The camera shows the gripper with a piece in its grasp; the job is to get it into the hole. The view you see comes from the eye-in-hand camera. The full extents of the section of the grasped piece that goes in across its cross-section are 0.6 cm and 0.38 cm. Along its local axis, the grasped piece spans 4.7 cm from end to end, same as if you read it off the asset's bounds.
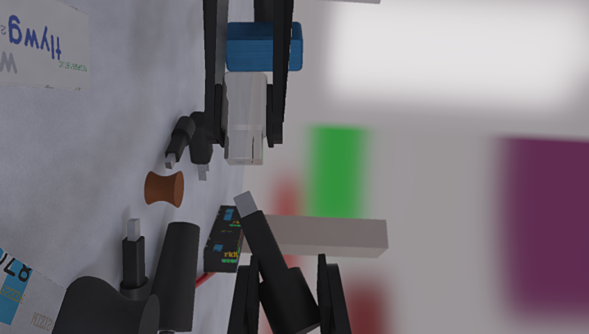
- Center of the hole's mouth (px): (244, 162)
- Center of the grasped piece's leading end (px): (242, 196)
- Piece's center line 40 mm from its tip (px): (291, 310)
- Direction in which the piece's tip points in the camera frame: [-0.42, -0.78, 0.47]
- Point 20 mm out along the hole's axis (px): (242, 220)
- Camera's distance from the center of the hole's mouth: 13.3 cm
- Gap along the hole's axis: 1.22 cm
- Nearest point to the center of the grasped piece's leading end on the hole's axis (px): (243, 197)
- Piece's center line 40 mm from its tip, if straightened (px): (238, 323)
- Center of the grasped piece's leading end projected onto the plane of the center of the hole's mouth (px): (243, 160)

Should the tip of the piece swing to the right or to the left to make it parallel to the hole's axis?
Right

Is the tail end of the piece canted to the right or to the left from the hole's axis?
Right

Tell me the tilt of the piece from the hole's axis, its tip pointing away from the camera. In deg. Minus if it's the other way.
22

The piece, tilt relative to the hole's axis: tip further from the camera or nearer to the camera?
Further
